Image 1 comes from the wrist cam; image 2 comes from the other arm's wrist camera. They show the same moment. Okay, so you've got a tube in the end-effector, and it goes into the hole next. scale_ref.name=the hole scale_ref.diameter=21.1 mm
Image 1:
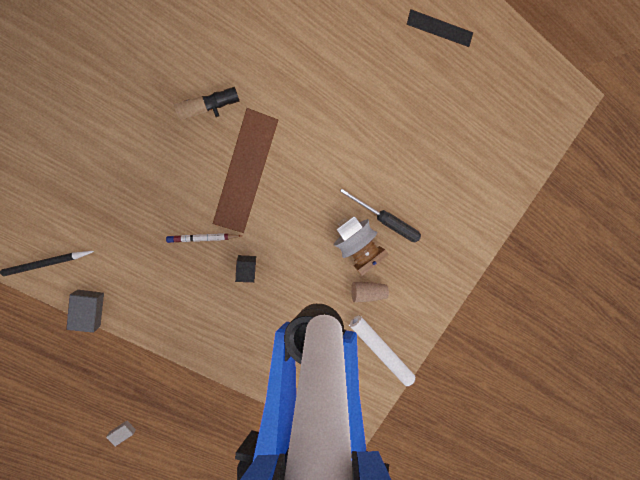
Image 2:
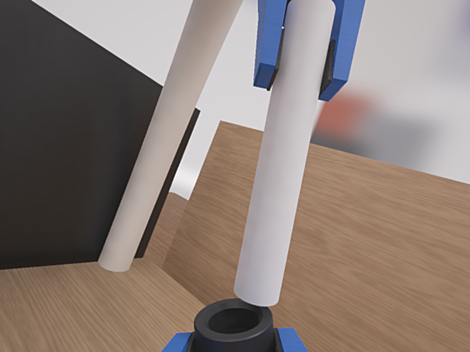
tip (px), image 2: (255, 293)
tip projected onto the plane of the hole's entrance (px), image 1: (326, 328)
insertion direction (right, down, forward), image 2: [0.07, 1.00, -0.02]
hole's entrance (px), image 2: (233, 315)
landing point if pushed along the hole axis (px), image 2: (256, 302)
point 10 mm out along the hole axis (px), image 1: (303, 349)
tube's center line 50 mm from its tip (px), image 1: (322, 385)
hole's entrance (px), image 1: (309, 342)
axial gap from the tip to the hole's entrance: 4.3 mm
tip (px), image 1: (324, 331)
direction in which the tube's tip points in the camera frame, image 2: [-0.19, 0.98, 0.03]
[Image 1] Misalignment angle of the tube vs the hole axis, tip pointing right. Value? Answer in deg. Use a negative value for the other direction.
-15
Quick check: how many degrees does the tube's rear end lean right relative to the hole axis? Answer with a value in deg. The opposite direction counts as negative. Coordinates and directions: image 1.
15
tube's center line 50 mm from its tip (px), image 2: (276, 185)
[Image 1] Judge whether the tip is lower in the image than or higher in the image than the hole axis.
higher
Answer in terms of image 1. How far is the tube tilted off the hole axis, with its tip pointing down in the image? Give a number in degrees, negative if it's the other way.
-3
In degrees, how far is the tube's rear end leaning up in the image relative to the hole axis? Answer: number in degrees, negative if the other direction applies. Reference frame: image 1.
-3
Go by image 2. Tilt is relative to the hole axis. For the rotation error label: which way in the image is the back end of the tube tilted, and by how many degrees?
Right, 15°
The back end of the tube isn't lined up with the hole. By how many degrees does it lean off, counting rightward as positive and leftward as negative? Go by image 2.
+15°
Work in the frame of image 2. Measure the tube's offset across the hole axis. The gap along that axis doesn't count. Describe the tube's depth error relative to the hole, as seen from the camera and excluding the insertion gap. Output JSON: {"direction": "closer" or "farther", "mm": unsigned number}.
{"direction": "farther", "mm": 9.8}
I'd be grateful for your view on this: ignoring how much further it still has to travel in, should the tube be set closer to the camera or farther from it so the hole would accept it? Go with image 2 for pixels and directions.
closer
